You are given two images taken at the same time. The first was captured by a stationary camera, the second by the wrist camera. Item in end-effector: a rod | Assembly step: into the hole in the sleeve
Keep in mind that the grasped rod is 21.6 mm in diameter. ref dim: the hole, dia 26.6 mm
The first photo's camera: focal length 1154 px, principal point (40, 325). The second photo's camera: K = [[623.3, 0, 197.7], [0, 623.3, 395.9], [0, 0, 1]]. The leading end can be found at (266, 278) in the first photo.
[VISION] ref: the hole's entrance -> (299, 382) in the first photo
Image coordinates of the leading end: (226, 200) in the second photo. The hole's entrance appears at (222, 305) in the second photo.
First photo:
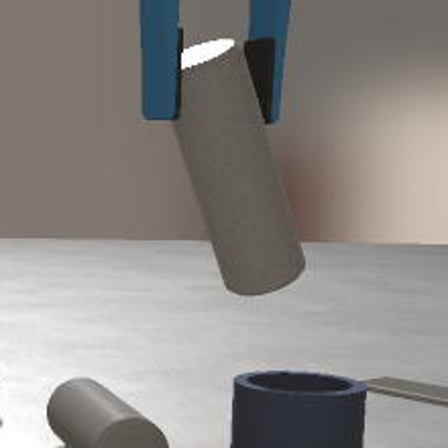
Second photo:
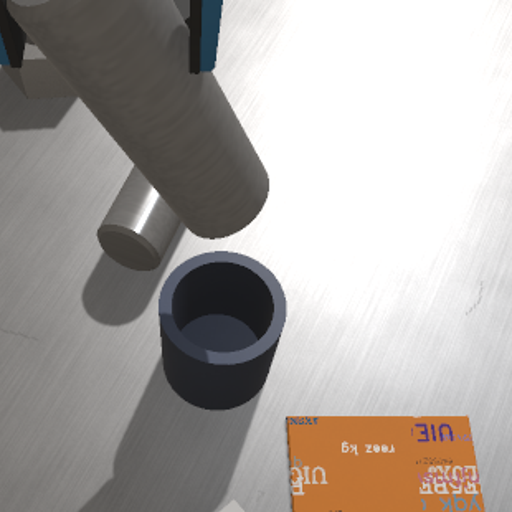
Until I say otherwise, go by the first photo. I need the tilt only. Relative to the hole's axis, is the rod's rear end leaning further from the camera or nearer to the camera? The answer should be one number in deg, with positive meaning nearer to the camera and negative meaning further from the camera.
20

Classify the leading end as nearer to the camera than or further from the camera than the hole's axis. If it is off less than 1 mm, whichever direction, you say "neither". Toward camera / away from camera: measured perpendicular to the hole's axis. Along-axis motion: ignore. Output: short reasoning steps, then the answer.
The first photo: leading end at (266, 278), hole at (299, 382)
The second photo: leading end at (226, 200), hole at (222, 305)
Let g be the gap along the axis, d the offset away from the first photo's camera, and s the offset to the right in the first photo
s ≈ -9.6 mm
In the first photo it looks 26.6 mm out along the axis: 0.98 g + 0.18 d = 26.6
In the second photo it looks -1.9 mm across the axis (right is positive): 0.63 d + 0.77 s = -1.9
Solving: g = 25.5 mm, d = 8.7 mm
=> further

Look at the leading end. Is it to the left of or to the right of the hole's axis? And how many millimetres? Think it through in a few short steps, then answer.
Leading end at (266, 278), hole at (299, 382)
Gap along the axis ≈ 25.5 mm
Pushed straight in, it lands at (261, 374)
Its miss has a component of 37.9 px to the left
Scale that way ≈ 3.94 px/mm
Offset = 37.9 / 3.94 = 9.6 mm
=> left, 9.6 mm

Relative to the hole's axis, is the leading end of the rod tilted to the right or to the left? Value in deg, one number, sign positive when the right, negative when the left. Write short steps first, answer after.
Leading end at (266, 278)
50 mm back along its center line: (210, 99)
If it were straight, that would be at (275, 82)
The difference has a component of 61.8 px to the left
At about 4.06 px/mm, that's 61.8 / 4.06 = 15.2 mm
Its rear end leans asin(15.2 / 50) = 18° that way, so its leading end points to the right
=> 18
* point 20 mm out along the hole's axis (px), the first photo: (303, 304)
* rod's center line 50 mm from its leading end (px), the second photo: (103, 18)
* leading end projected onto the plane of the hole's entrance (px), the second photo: (220, 262)
